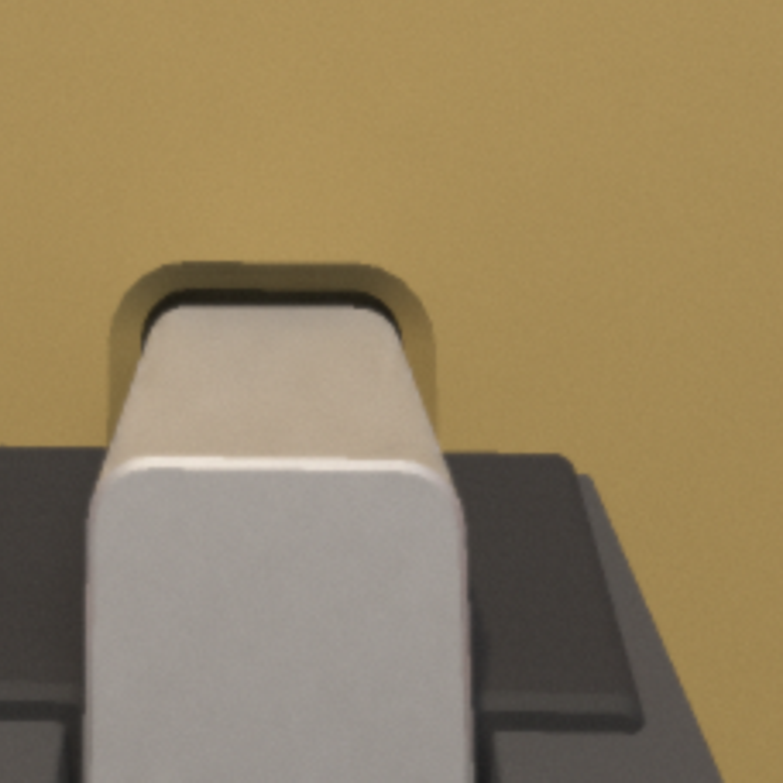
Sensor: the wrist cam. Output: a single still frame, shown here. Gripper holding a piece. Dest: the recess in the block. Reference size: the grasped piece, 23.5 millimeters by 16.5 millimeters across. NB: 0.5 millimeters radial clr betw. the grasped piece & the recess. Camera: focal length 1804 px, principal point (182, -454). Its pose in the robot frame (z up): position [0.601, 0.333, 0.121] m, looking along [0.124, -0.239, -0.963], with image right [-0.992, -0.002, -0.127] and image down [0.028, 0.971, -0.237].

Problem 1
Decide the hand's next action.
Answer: It's lined up and straight, so slide it straight in.
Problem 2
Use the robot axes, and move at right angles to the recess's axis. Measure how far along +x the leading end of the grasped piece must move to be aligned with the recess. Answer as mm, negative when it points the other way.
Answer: 0.1
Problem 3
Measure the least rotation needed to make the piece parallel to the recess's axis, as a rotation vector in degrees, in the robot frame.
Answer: [0, 0, 0]
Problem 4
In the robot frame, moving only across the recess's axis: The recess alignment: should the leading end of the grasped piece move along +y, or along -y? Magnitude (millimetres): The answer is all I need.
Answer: 0.0 mm
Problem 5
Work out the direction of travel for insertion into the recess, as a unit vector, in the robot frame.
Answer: [0.08, 0.00, -1.00]
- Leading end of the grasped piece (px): (274, 503)
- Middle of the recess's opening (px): (272, 497)
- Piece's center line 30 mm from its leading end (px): (276, 677)
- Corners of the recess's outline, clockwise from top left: (138, 292), (403, 295), (414, 713), (135, 707)
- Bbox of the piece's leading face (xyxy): [144, 305, 410, 713]
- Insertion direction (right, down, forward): [0.05, 0.24, 0.97]
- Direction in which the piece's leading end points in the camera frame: [0.05, 0.24, 0.97]
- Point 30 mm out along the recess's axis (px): (273, 665)
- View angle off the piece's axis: 14°
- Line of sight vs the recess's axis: 14°
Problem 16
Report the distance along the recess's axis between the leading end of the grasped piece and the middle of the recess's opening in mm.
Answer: Can't tell exactly from nearly end-on: roughly 0 to 10 mm. A side view would help.
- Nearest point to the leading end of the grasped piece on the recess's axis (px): (272, 503)
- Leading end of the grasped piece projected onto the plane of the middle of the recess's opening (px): (274, 497)
